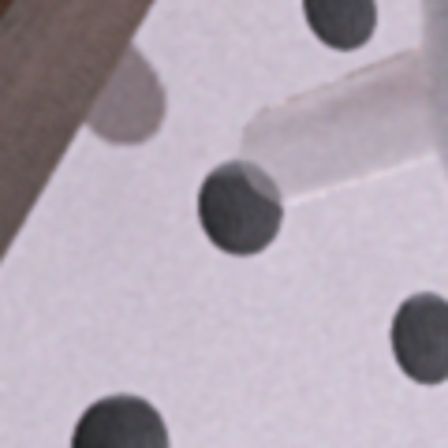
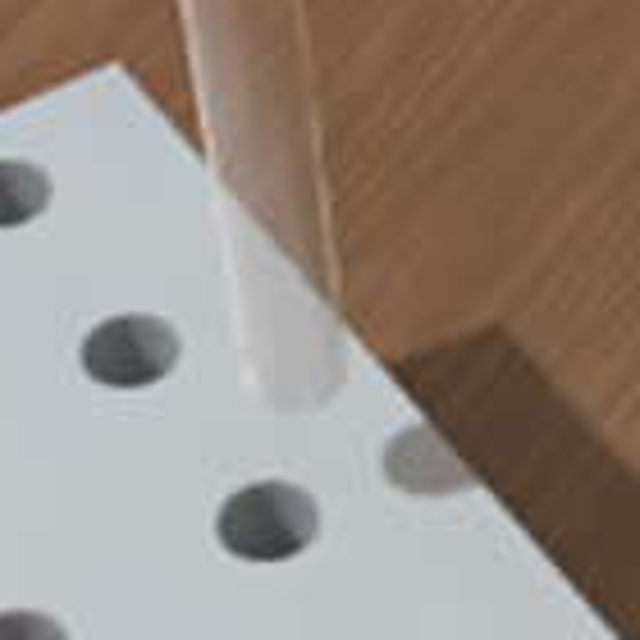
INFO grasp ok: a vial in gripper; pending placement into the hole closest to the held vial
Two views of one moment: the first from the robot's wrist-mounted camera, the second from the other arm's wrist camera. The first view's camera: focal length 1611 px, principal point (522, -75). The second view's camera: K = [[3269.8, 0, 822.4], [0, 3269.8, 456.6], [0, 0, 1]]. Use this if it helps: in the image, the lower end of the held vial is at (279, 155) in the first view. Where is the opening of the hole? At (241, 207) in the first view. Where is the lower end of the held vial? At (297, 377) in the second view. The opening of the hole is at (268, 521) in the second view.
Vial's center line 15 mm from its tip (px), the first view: (365, 124)
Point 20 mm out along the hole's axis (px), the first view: (345, 172)
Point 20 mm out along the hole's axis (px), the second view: (246, 386)
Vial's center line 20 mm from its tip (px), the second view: (275, 231)
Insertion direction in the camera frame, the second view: [-0.03, 0.64, 0.76]
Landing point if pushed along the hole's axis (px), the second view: (313, 489)
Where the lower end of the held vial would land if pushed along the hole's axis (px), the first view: (195, 186)

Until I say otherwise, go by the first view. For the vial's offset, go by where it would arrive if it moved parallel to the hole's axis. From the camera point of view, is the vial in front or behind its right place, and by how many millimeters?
In front, 4.4 mm

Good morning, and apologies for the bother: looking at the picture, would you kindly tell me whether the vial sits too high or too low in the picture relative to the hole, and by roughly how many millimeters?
Too high, by 3.7 mm

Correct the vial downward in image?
Yes
